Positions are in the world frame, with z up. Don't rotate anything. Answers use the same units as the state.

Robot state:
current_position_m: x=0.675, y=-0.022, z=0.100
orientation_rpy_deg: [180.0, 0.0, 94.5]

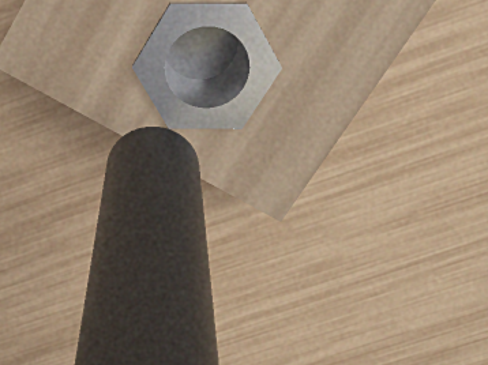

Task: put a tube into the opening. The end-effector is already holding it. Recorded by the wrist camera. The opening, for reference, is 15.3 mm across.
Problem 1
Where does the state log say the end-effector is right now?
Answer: x=0.675, y=-0.022, z=0.100
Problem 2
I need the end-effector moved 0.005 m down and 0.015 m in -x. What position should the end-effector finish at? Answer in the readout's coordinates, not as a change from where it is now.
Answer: x=0.660, y=-0.022, z=0.095
